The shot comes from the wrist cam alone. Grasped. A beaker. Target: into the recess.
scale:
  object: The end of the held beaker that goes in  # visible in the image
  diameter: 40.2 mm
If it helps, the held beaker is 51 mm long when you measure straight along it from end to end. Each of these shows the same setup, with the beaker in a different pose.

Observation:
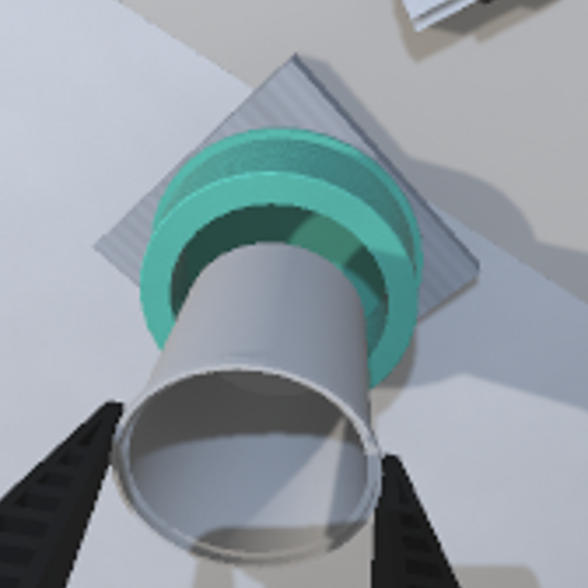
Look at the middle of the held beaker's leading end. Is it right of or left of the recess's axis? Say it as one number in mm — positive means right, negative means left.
0.0
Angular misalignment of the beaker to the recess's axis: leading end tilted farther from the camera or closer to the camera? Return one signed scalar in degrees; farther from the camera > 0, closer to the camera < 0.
0.0
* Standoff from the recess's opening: 8.4 mm

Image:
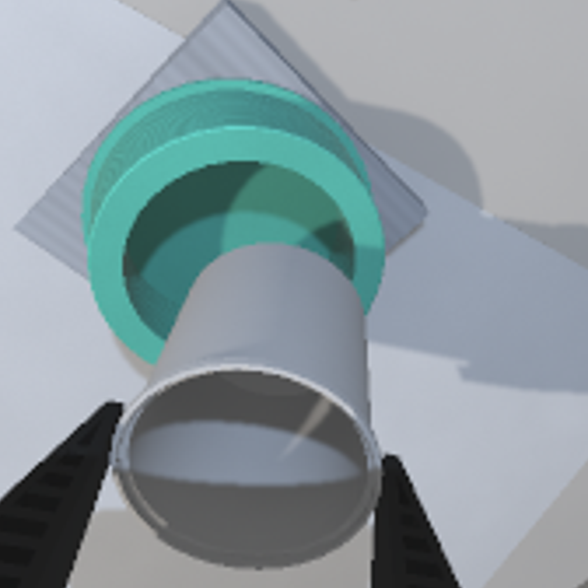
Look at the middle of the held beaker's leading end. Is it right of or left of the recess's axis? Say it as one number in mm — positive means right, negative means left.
4.4
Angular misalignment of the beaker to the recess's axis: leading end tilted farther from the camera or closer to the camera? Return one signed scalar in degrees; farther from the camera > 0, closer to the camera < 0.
4.9
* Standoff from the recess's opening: 5.3 mm

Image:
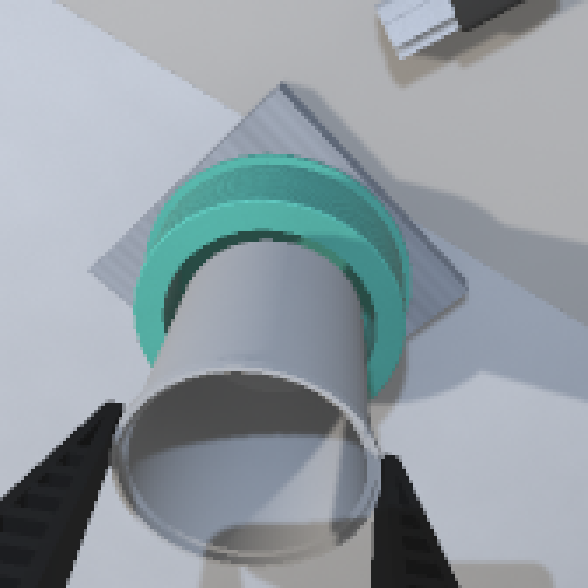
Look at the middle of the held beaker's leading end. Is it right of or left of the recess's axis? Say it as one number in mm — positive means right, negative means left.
0.4
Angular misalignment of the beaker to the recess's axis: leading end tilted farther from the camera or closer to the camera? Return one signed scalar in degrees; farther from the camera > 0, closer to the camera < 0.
-0.9
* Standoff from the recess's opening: 9.5 mm

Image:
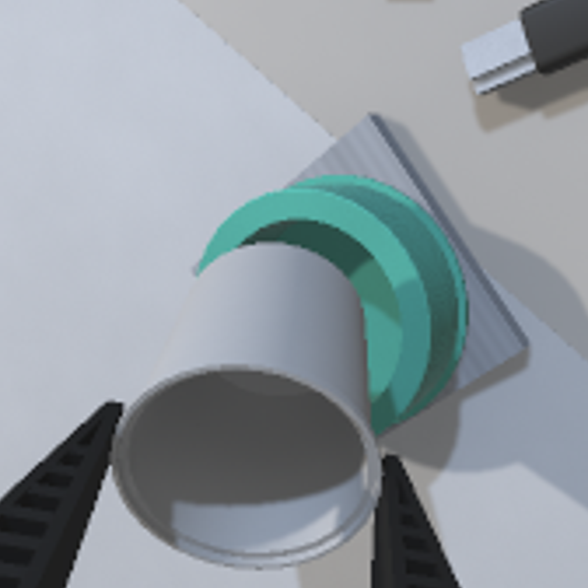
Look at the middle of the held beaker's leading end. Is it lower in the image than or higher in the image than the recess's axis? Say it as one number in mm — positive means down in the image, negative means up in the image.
-2.5
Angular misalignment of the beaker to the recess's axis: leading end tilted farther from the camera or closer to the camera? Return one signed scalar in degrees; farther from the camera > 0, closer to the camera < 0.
12.7
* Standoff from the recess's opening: 16.4 mm

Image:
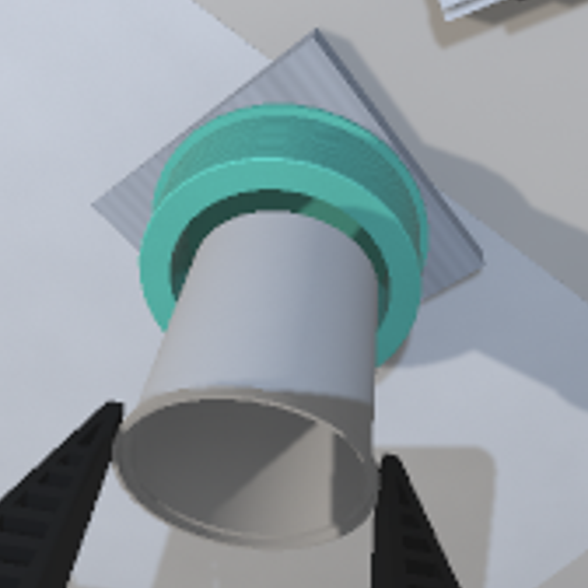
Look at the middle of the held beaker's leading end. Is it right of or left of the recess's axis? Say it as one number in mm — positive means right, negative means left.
1.1
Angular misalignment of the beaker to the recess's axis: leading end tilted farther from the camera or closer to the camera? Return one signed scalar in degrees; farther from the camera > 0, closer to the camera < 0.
-8.1
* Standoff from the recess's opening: 8.6 mm

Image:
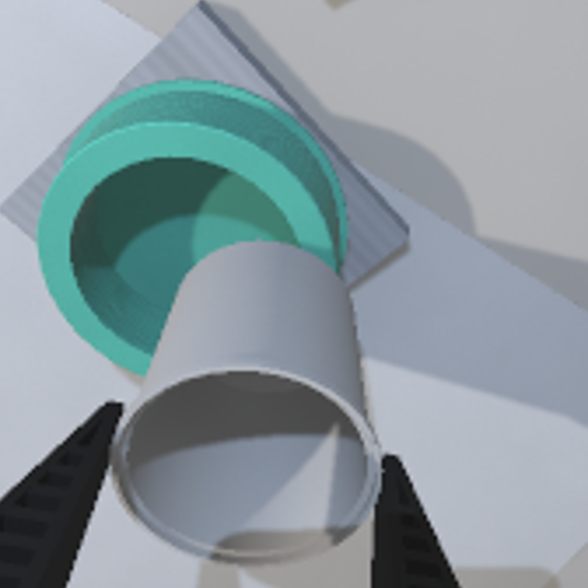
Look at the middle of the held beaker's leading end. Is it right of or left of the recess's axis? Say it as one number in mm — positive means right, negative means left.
19.3
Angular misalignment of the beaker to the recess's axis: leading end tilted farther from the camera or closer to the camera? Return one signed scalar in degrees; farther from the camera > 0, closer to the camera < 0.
0.0
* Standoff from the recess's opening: 2.4 mm
